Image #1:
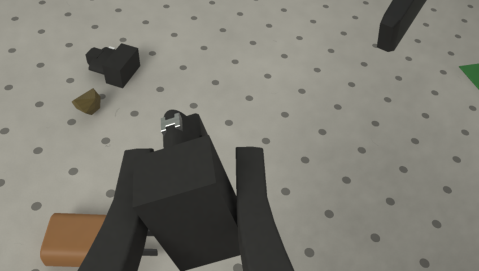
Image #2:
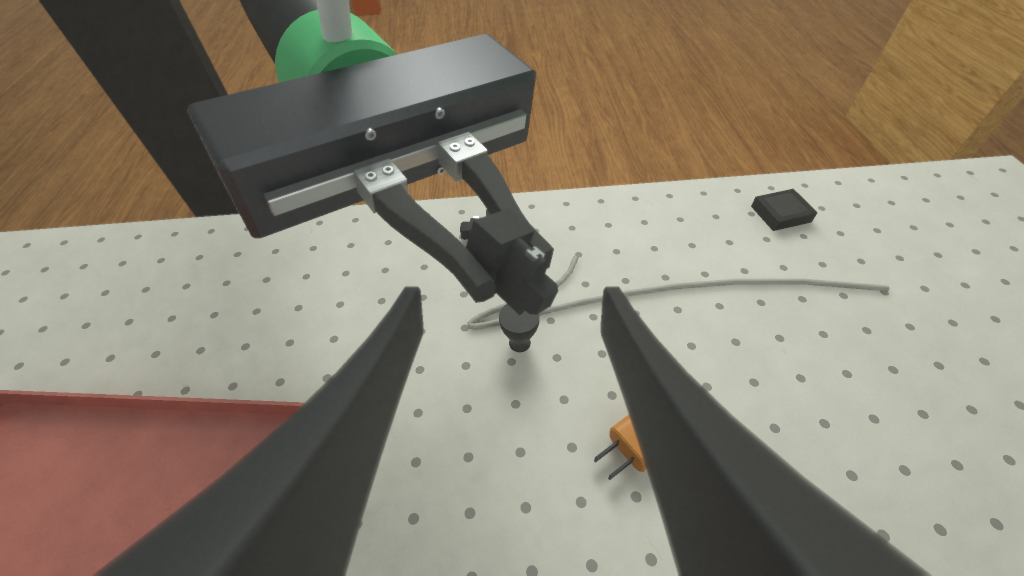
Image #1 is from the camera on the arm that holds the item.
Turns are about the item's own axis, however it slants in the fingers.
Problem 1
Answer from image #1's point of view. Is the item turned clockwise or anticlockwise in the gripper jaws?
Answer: anticlockwise
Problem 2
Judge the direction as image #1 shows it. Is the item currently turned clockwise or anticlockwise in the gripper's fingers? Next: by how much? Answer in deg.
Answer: 15 deg anticlockwise
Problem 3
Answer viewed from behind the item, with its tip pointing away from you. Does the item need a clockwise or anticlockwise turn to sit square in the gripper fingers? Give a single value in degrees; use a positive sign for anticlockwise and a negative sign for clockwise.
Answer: -15
